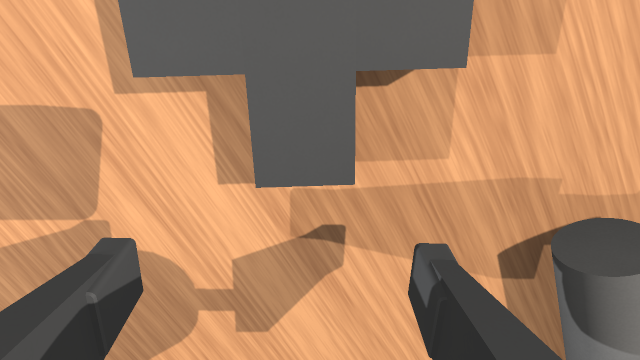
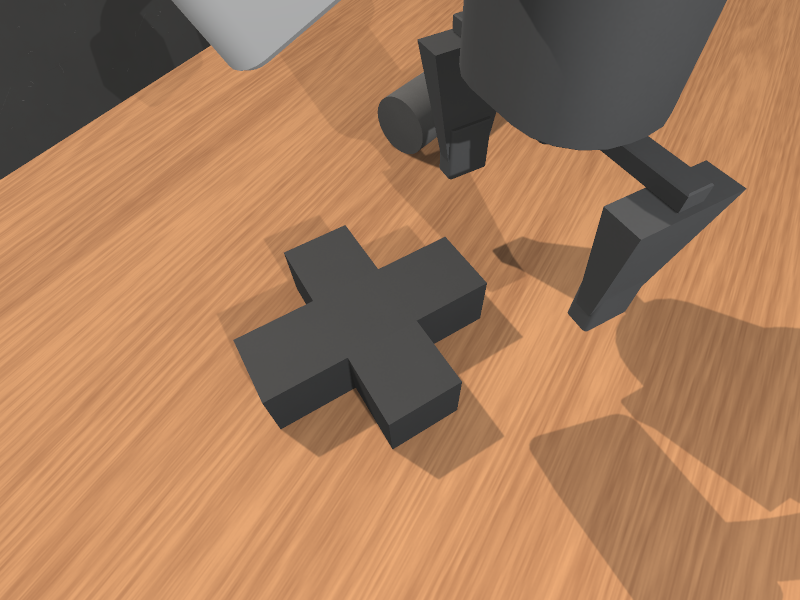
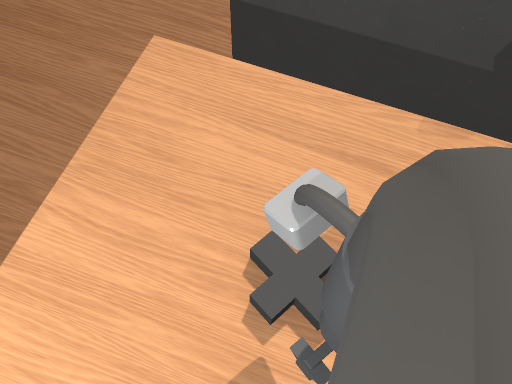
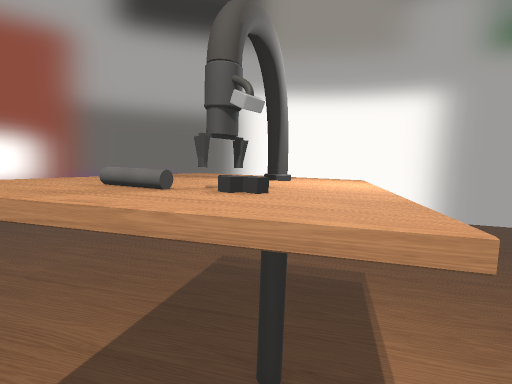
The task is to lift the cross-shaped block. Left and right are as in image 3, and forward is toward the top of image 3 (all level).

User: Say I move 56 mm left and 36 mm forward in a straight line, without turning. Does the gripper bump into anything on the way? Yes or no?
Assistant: No
